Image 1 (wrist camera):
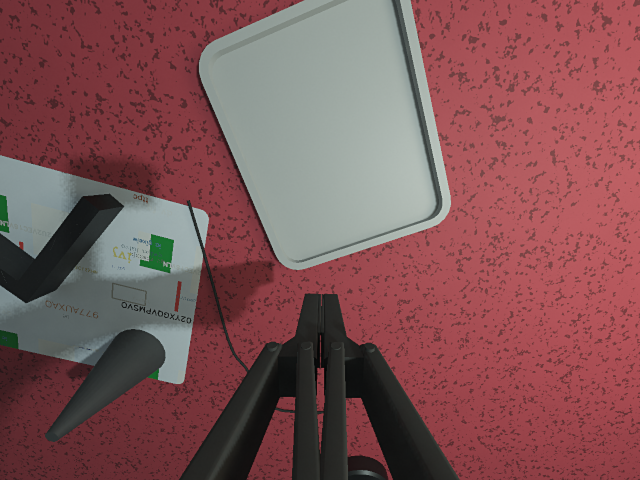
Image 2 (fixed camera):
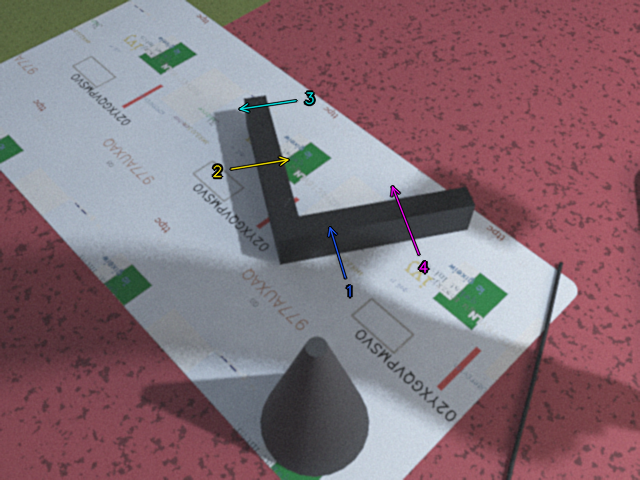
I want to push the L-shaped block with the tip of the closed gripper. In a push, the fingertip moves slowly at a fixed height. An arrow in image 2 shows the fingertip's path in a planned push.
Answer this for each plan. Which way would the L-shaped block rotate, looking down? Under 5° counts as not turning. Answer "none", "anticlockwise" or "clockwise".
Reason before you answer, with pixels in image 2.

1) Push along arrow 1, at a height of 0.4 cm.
Center of mass: (323, 196)
Path: (345, 277) to (330, 227)
The line of the push goes through the center of mass.
That leaves almost no lever to turn it.
Answer: none
